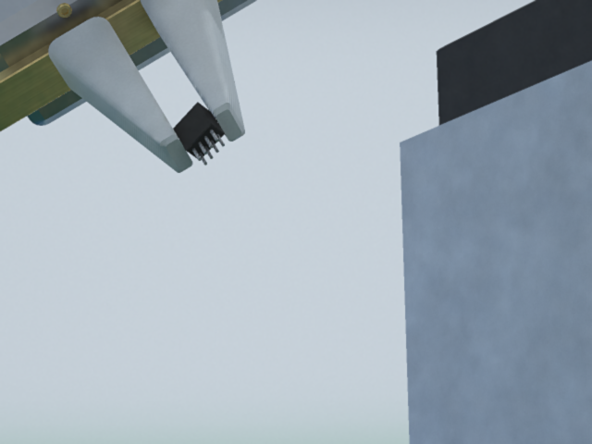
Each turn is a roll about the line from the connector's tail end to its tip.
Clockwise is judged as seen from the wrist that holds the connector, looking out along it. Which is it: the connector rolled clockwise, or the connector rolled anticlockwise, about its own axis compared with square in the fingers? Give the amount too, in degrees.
Clockwise, 20°

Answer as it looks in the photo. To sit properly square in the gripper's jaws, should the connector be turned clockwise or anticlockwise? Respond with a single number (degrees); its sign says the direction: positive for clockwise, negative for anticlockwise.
20

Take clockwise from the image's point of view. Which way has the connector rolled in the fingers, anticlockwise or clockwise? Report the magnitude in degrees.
Anticlockwise, 20°
